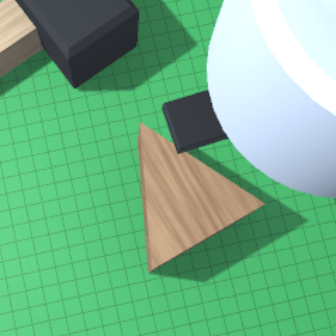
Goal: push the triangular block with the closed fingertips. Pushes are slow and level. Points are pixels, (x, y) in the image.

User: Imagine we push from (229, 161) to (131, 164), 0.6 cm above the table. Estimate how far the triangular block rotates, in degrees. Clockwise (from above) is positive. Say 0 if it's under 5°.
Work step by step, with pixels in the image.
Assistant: In the image, it goes mostly left.
The center of mass is at (181, 203). Projected to the push's height, it's at (179, 207).
The push's line passes above the center of mass.
Pushing left, above the center of mass, turns it counterclockwise.
Answer: -31
